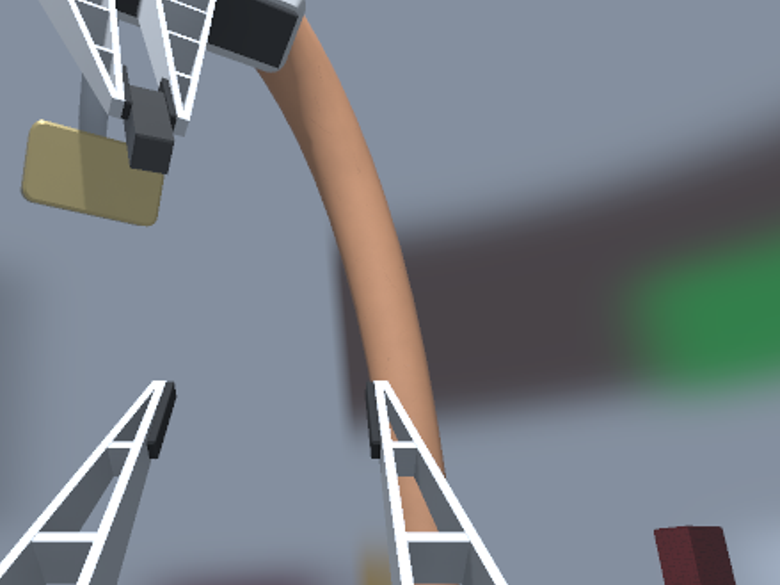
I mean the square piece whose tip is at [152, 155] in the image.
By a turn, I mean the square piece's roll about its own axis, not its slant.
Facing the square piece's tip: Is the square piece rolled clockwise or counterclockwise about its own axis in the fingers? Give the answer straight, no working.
counterclockwise
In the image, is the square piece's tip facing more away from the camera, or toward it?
toward
